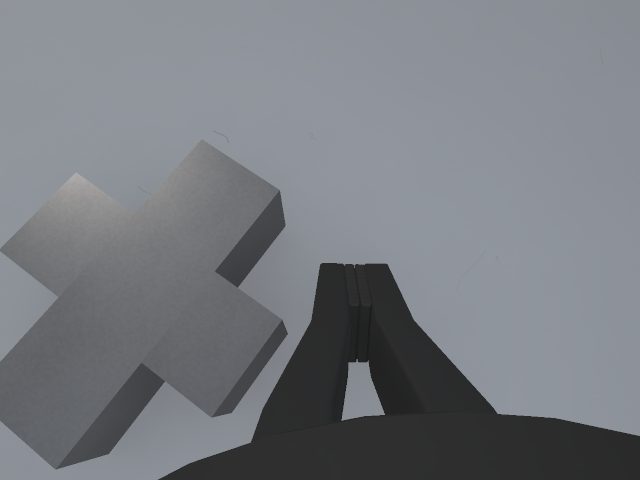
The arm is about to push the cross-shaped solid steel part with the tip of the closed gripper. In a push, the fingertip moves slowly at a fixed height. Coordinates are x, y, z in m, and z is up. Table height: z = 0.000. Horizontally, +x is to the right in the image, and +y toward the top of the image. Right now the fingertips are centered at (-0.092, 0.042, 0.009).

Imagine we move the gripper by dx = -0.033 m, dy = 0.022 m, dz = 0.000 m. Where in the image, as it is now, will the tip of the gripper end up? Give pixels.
(230, 211)

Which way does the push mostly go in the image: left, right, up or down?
left

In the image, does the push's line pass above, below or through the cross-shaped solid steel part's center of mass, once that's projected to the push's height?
Above it

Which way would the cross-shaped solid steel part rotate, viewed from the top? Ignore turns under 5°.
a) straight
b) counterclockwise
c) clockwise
b
